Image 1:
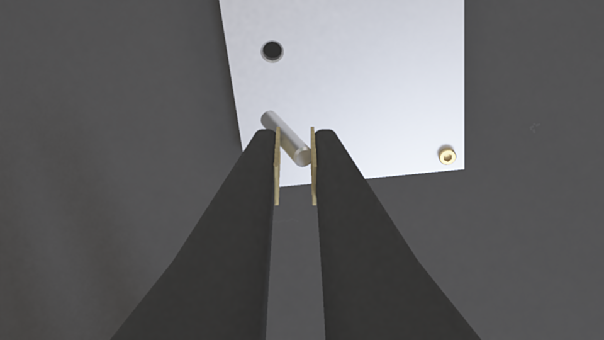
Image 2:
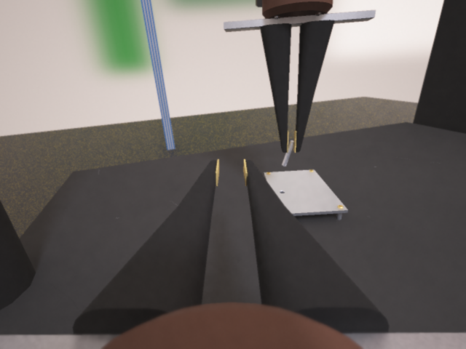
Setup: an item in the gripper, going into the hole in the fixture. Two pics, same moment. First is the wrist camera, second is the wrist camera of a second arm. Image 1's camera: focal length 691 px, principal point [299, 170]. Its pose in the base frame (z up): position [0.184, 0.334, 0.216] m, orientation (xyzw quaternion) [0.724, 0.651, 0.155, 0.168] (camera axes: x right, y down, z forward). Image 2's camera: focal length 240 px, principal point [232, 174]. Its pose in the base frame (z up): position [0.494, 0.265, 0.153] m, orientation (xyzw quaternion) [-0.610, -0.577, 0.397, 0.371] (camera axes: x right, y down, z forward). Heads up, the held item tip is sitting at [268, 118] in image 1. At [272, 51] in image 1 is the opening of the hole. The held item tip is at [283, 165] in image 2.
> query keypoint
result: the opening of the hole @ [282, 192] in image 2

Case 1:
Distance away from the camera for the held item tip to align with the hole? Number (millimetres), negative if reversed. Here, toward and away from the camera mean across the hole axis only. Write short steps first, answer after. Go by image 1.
Image 1: leading end at [268, 118], hole at [272, 51]
Image 2: leading end at [283, 165], hole at [282, 192]
Let g be the gap along the axis, d the offset away from image 1's camera, and s the offset to the right in image 1
s ≈ 0.9 mm
In image 1 it looks 17.0 mm out along the axis: 0.29 g + 0.96 d - 0.01 s = 17.0
In image 2 it looks 29.1 mm out along the axis: 0.88 g - 0.48 d = 29.1
Solving: g = 36.7 mm, d = 6.6 mm
=> -6.6
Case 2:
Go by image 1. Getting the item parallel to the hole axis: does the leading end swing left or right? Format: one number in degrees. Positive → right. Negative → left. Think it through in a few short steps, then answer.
Leading end at [268, 118]
20 mm back along its center line: [292, 144]
If it were straight, that would be at [266, 151]
The difference has a component of 25.9 px right
At about 4.32 px/mm, that's 25.9 / 4.32 = 6.0 mm
Its back end leans asin(6.0 / 20) = 17° that way, so its leading end points left
=> +17
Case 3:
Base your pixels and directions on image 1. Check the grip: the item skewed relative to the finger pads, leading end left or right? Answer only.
Left
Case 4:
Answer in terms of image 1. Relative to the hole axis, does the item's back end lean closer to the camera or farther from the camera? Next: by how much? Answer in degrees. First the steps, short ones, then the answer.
Leading end at [268, 118]
20 mm back along its center line: [292, 144]
If it were straight, that would be at [266, 151]
The difference has a component of 7.3 px closer to the camera
At about 3.93 px/mm, that's 7.3 / 3.93 = 1.9 mm
Its back end leans asin(1.9 / 20) = 5° that way, so its leading end points farther from the camera
=> Closer, 5°
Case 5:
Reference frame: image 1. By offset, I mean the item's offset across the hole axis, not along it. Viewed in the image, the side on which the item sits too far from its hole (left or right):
Right
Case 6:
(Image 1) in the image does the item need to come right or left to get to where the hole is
left
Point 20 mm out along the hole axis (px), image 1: [270, 72]
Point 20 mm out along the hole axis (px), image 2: [282, 176]
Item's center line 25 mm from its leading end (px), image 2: [291, 144]
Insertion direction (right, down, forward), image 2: [0.06, 0.91, 0.41]
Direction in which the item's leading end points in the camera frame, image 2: [-0.26, 0.89, 0.37]
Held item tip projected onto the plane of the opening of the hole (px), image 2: [282, 194]
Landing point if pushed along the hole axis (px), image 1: [273, 73]
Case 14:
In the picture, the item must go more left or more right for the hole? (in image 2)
More left
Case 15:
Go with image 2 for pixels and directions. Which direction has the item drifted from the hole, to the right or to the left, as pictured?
It has drifted to the right.
